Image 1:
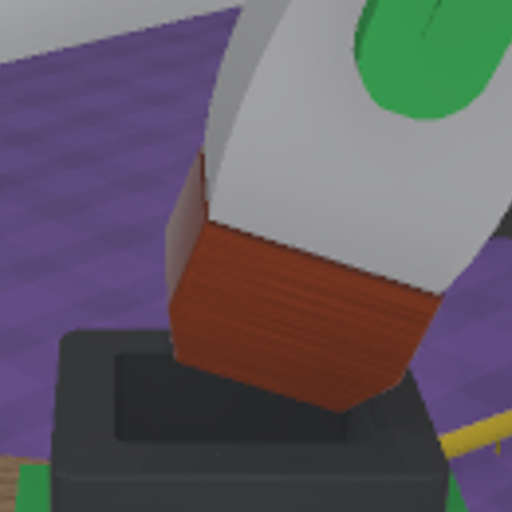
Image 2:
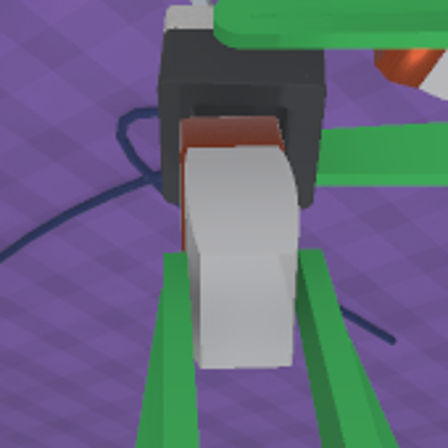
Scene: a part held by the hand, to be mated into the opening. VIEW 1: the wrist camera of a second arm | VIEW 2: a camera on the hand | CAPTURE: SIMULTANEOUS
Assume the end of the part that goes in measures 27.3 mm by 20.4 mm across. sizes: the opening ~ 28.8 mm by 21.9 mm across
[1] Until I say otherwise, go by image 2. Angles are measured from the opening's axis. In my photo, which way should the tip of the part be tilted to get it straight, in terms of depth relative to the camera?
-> Toward the camera
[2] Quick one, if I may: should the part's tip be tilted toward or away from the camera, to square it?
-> Toward
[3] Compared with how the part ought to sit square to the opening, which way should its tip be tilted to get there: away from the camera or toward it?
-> Toward it
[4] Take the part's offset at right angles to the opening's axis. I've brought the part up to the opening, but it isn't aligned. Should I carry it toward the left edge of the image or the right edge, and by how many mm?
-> The right edge, 2.9 mm
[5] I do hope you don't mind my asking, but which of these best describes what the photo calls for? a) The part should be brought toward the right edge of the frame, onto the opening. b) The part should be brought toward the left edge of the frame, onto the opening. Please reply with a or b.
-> a
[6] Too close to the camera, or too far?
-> Too close.
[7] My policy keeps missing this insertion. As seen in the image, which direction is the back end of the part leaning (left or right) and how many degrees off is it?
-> Right, 5 degrees
